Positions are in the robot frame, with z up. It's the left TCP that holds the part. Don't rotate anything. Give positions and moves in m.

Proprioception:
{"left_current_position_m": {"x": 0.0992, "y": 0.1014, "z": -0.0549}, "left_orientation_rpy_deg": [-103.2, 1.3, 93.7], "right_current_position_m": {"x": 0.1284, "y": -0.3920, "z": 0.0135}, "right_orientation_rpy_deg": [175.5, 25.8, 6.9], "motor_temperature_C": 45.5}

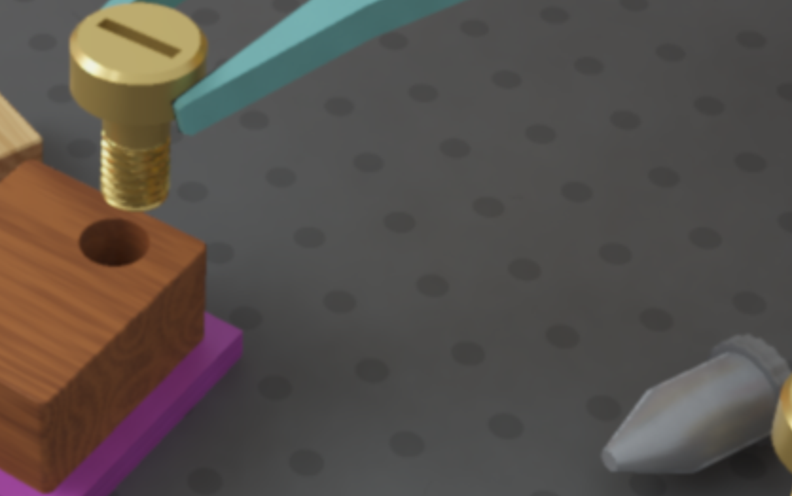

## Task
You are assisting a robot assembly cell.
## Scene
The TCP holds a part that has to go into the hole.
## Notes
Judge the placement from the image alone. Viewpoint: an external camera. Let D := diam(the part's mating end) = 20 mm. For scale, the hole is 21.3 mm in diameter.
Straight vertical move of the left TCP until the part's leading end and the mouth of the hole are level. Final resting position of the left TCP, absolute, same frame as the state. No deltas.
{"x": 0.0992, "y": 0.1014, "z": -0.0801}
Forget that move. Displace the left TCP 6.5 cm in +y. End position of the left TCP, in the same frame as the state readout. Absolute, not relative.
{"x": 0.0992, "y": 0.1664, "z": -0.0549}
